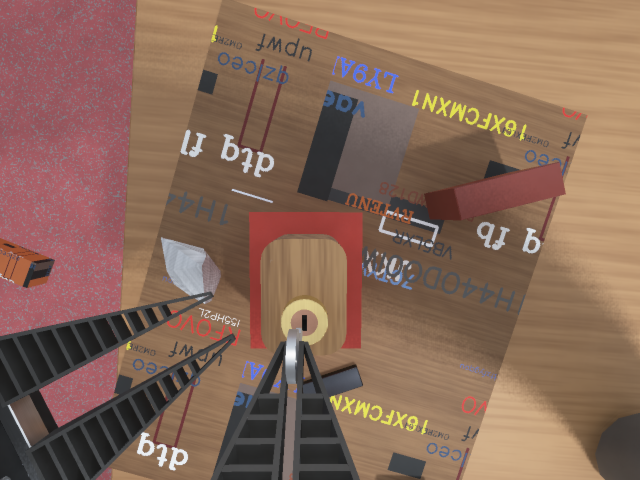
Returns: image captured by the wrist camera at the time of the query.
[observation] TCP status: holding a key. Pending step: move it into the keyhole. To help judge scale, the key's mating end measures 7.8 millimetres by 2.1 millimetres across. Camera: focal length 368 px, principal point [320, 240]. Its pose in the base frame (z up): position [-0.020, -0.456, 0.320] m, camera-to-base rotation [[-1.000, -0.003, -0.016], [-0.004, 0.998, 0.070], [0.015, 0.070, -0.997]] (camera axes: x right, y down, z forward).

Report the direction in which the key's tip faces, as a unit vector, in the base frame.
[-0.04, 0.05, -1.00]

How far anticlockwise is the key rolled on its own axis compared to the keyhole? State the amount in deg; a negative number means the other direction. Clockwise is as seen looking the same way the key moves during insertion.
0

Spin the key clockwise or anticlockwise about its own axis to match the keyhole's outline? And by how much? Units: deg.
0 degrees

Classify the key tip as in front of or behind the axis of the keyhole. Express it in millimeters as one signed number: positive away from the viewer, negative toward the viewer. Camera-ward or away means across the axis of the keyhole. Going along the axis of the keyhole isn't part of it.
-3.9

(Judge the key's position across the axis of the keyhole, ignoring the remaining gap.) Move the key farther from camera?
Yes

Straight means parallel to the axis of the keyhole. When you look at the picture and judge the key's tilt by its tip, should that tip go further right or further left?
The tip should go further left.

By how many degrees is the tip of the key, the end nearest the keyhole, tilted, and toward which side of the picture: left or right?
3° to the right

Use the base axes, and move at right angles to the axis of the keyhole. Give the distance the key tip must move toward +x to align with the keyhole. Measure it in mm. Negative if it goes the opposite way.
-1.1

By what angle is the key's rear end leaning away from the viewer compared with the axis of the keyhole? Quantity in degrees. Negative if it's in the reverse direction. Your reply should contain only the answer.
-3

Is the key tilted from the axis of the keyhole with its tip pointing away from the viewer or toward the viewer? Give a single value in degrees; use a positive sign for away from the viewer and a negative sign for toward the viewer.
3

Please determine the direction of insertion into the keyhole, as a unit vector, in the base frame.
[0.00, 0.00, -1.00]

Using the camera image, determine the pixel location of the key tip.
[299, 332]

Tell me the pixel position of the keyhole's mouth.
[304, 322]

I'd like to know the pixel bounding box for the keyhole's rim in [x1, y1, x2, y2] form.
[301, 314, 306, 330]

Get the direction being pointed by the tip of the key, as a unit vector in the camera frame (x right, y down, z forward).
[0.03, -0.02, 1.00]

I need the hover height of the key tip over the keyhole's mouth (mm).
27.8 mm

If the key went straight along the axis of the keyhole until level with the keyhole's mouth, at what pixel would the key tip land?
[302, 315]
